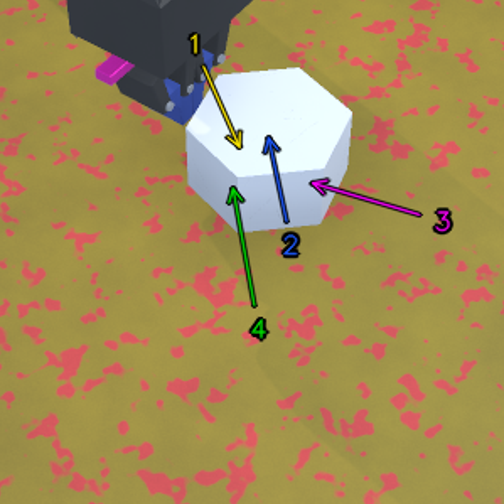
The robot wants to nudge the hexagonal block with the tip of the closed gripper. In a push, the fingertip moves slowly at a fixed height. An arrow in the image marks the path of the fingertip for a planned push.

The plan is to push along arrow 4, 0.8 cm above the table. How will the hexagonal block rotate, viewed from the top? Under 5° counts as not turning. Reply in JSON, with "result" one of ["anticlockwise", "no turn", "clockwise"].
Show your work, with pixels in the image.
The push goes from (254, 305) to (233, 188).
In the image, it goes mostly up.
The center of mass is at (268, 148). Projected to the push's height, it's at (268, 164).
The push's line passes left of the center of mass.
Pushing up, left of the center of mass, turns it clockwise.
Answer: {"result": "clockwise"}
